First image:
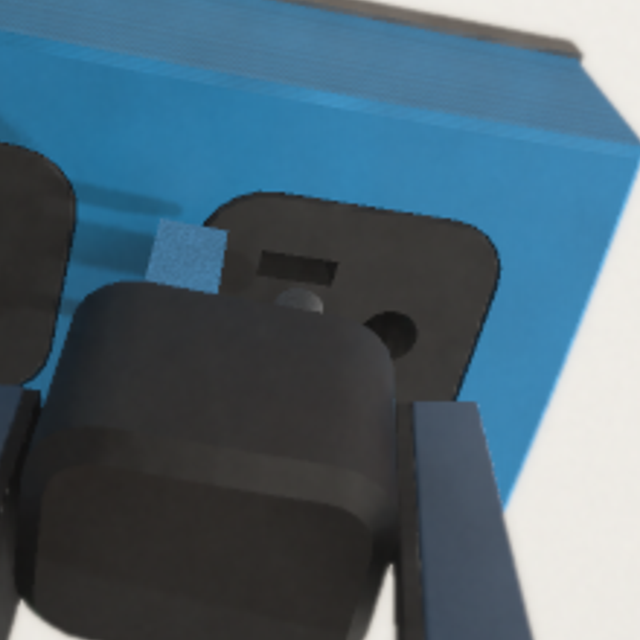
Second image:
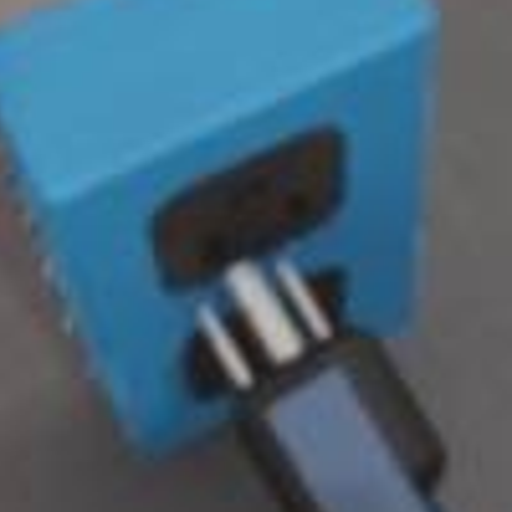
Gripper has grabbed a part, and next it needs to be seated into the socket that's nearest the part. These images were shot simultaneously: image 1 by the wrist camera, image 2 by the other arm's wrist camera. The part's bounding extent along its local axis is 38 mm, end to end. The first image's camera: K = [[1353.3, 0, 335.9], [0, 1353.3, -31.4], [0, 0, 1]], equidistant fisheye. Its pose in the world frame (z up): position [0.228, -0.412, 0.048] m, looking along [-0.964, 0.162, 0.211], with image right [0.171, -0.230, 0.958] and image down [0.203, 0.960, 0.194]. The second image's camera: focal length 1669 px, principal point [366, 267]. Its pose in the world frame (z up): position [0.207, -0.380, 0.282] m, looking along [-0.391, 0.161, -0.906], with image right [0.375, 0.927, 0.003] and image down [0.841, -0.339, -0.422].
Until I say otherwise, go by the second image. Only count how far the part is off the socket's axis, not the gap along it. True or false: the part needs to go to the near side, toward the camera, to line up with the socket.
True
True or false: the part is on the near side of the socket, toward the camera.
False
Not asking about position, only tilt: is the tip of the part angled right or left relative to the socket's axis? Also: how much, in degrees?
1° left
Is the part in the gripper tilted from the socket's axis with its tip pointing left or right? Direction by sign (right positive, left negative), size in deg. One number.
-1
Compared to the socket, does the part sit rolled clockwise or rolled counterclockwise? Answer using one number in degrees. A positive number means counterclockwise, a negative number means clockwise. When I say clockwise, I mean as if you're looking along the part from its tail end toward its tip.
4
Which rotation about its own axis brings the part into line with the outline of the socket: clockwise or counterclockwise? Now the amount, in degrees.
4° clockwise
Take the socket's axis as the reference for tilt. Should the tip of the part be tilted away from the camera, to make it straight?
Yes
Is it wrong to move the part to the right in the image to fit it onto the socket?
No
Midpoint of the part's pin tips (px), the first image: [237, 295]
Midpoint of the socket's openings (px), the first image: [331, 329]
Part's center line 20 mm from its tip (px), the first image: [218, 424]
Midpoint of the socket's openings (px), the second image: [251, 214]
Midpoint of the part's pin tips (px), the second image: [239, 278]
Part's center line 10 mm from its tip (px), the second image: [275, 339]
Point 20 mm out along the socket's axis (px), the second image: [321, 335]
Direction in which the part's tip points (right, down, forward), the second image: [-0.51, -0.83, 0.22]
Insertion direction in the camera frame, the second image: [-0.48, -0.79, 0.37]
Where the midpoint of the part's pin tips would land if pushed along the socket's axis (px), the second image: [229, 261]
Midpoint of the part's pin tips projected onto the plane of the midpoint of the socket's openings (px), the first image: [234, 279]
